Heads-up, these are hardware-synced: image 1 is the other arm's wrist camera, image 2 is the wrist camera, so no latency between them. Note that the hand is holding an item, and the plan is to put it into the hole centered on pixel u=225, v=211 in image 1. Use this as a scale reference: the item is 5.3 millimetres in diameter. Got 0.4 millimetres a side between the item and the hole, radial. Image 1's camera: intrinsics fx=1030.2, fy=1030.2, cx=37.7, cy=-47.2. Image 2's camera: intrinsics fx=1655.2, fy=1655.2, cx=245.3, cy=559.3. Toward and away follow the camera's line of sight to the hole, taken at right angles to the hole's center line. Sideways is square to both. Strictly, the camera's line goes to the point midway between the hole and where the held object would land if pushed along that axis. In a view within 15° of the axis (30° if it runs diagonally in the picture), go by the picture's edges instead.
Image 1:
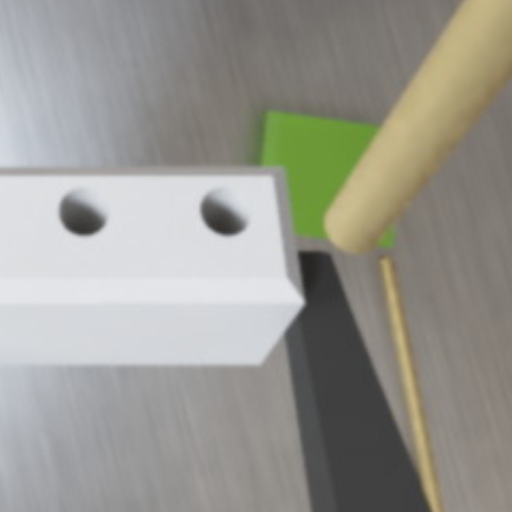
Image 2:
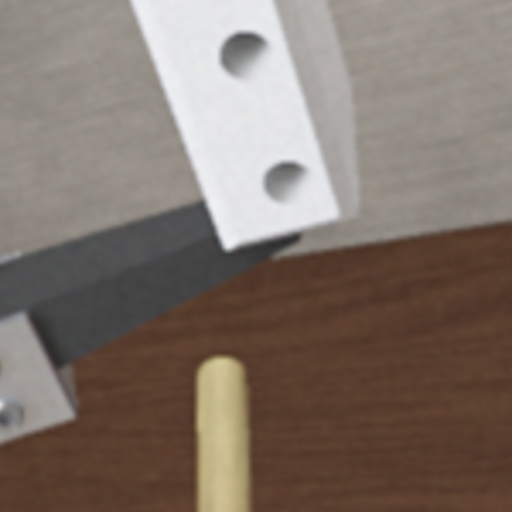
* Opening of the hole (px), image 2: (287, 182)
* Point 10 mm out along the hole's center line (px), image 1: (238, 178)
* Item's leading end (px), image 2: (222, 376)
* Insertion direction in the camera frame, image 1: [0.00, 0.57, 0.82]
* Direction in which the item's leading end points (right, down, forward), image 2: [-0.03, -0.74, 0.68]
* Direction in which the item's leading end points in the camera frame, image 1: [-0.03, 0.59, 0.81]
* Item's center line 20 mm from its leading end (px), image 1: (421, 132)
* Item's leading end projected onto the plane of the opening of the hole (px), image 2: (225, 256)
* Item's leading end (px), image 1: (352, 226)
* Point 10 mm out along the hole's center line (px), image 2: (288, 233)
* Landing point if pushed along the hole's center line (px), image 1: (303, 296)
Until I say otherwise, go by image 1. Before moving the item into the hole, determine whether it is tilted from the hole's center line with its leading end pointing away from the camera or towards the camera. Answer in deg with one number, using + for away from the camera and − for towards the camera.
-2
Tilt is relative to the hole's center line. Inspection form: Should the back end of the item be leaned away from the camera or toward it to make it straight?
The back end should be leaned 2° toward the camera.
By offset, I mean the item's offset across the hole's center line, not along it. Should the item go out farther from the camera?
Yes
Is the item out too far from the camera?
No
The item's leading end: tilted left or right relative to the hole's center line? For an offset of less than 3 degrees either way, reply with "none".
none
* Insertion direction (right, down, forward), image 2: [0.01, -0.72, 0.69]
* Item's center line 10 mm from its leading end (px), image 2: (223, 438)
